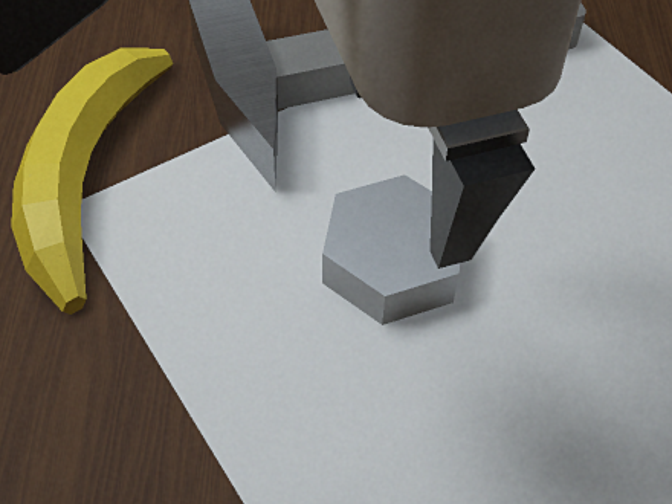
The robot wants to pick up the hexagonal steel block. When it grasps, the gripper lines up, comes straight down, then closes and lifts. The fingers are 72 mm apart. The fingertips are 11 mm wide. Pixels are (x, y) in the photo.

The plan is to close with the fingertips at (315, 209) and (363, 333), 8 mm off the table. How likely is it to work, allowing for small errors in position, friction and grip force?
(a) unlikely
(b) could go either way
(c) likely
a
